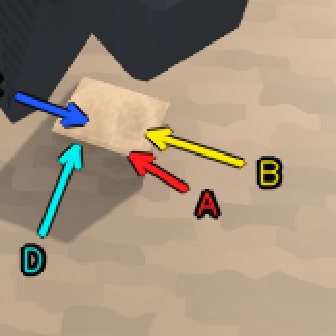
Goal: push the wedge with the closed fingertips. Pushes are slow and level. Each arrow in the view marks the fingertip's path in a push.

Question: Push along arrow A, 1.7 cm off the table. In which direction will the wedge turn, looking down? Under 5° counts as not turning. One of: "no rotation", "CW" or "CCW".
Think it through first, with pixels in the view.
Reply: The push goes from [184, 188] to [132, 156].
In the view, it goes mostly left.
The center of mass is at [108, 132]. Projected to the push's height, it's at [109, 122].
The push's line passes below the center of mass.
Pushing left, below the center of mass, turns it clockwise.
Answer: CW
